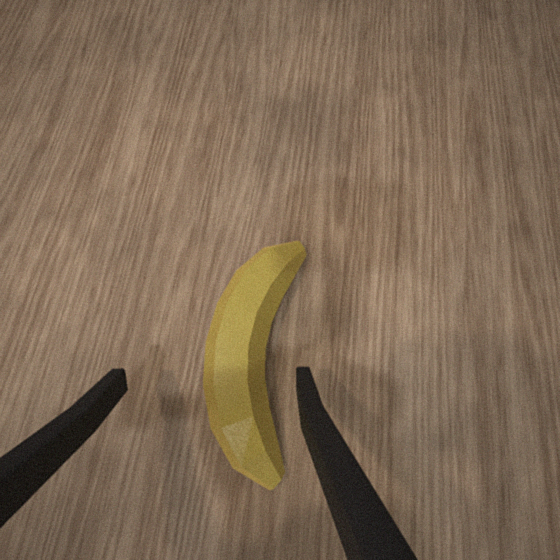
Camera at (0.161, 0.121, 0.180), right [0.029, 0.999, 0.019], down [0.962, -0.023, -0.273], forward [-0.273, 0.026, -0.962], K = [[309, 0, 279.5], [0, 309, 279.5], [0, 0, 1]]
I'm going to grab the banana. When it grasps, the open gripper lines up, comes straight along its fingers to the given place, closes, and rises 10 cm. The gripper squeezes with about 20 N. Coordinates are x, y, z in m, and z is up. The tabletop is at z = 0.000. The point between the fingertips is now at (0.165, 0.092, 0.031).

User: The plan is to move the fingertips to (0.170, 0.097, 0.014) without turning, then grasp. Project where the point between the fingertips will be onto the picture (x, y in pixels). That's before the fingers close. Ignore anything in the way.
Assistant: (226, 387)

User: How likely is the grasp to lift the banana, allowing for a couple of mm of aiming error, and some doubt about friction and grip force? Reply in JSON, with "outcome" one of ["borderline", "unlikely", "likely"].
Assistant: {"outcome": "likely"}
